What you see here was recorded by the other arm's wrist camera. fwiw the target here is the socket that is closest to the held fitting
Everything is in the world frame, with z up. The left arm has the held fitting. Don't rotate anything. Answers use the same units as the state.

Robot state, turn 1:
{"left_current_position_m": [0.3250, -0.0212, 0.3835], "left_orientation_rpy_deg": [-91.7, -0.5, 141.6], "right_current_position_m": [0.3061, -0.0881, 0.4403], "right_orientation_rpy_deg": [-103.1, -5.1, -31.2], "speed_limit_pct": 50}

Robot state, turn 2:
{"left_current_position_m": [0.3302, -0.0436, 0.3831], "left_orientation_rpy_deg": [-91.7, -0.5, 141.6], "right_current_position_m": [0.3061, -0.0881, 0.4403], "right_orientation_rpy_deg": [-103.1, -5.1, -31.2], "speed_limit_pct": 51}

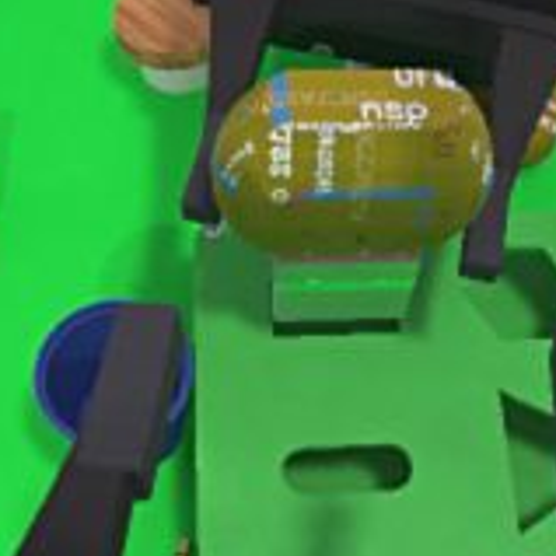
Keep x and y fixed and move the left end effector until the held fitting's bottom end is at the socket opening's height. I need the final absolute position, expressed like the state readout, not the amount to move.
[0.3302, -0.0436, 0.3760]
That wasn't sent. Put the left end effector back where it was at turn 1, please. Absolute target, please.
[0.3250, -0.0212, 0.3835]
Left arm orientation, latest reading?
[-91.7, -0.5, 141.6]
